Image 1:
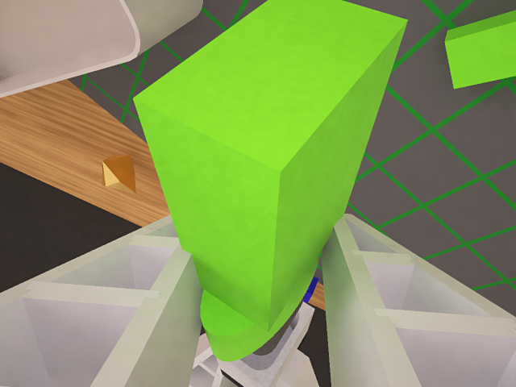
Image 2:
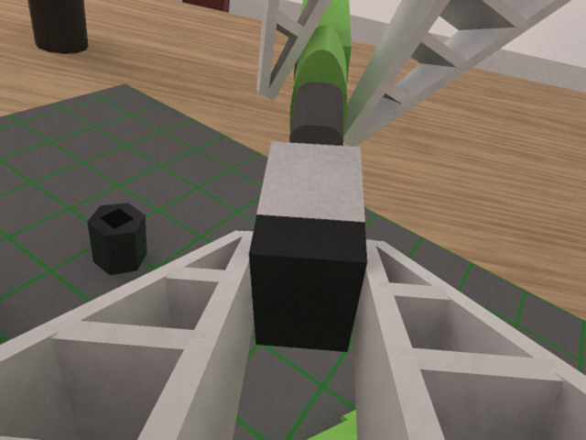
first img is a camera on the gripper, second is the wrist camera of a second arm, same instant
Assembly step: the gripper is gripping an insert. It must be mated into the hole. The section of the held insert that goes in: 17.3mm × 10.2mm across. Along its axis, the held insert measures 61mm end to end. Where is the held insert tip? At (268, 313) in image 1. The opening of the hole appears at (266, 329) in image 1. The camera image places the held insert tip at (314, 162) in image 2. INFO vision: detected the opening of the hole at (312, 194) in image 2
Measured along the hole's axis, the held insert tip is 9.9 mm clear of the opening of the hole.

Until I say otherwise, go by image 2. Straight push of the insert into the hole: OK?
Yes. It's lined up and straight, so push it straight in.

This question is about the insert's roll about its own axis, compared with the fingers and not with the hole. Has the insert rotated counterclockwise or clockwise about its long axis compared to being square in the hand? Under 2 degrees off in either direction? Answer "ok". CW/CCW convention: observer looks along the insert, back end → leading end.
Clockwise
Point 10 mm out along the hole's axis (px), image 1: (267, 314)
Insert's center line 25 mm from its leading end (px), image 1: (271, 259)
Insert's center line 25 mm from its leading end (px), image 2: (319, 99)
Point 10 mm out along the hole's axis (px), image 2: (314, 161)
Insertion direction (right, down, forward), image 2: [-0.08, 0.69, -0.72]
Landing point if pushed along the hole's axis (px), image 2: (312, 195)
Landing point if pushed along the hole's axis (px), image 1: (267, 328)
